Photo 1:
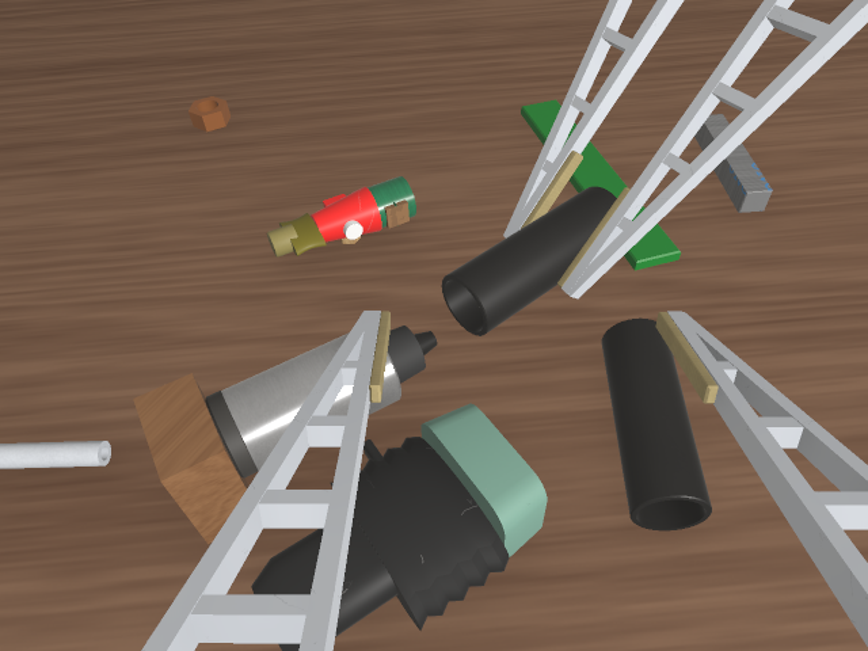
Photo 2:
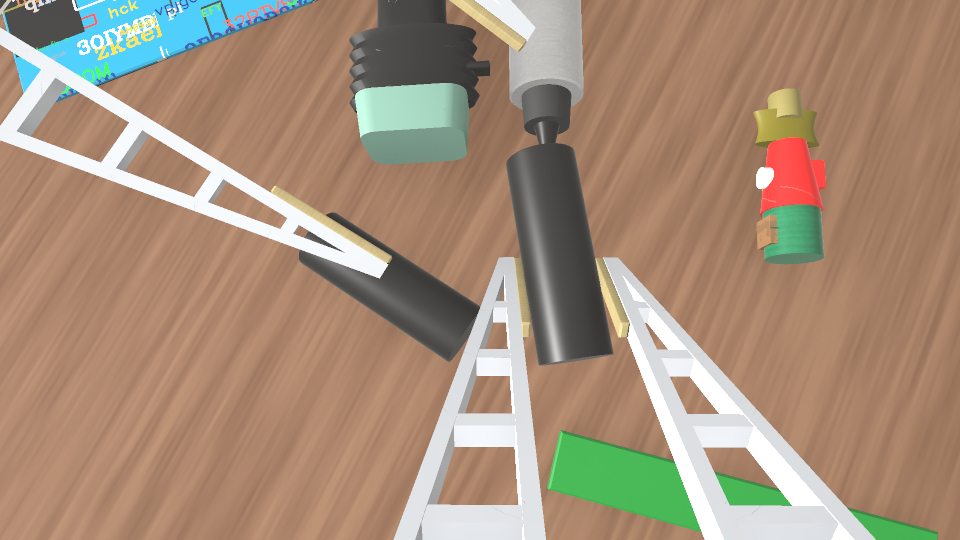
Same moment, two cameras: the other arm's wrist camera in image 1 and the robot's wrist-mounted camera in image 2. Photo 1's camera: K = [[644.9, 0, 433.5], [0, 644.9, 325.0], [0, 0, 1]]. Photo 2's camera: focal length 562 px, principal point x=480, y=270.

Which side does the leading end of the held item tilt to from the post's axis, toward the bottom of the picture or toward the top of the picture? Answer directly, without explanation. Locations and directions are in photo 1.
down
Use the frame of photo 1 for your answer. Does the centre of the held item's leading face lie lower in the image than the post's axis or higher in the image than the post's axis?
higher
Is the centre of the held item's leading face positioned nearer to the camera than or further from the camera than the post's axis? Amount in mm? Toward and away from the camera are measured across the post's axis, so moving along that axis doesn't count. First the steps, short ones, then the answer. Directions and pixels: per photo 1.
Photo 1: leading end at x=463, y=306, post at x=433, y=338
Photo 2: leading end at x=540, y=158, post at x=547, y=146
Let g be the gap along the axis, d the offset away from photo 1's camera, and s the offset downward in photo 1
s ≈ -4.6 mm
In photo 1 it looks 11.5 mm out along the axis: 0.95 g - 0.3 d = 11.5
In photo 2 it looks 3.2 mm out along the axis: 0.92 g + 0.34 d + 0.22 s = 3.2
Solving: g = 8.6 mm, d = -11.0 mm
Answer: nearer, 11.0 mm
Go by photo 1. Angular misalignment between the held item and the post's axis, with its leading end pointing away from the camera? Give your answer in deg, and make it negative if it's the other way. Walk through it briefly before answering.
Leading end at x=463, y=306
50 mm back along its center line: x=585, y=226
If it were straight, that would be at x=602, y=241
The difference has a component of 7.4 px further from the camera
At about 1.88 px/mm, that's 7.4 / 1.88 = 3.9 mm
Its rear end leans asin(3.9 / 50) = 4° that way, so its leading end points nearer to the camera
Answer: -4
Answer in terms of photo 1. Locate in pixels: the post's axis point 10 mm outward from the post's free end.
x=462, y=324
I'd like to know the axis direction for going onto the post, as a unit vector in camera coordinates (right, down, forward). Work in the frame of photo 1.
[-0.86, 0.41, -0.31]
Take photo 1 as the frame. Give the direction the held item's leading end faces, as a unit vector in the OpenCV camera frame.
[-0.78, 0.50, -0.38]
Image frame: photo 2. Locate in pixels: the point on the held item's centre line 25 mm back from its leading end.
x=554, y=241
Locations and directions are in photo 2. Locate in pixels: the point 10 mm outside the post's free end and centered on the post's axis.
x=547, y=177
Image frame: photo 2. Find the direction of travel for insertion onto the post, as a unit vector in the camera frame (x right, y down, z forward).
[0.01, -0.98, 0.20]
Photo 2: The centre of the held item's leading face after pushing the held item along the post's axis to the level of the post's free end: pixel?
x=539, y=130
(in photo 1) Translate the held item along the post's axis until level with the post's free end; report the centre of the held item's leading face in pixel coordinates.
x=437, y=318
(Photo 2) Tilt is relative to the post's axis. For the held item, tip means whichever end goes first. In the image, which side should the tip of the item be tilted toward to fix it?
Right
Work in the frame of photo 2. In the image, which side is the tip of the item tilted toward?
Left
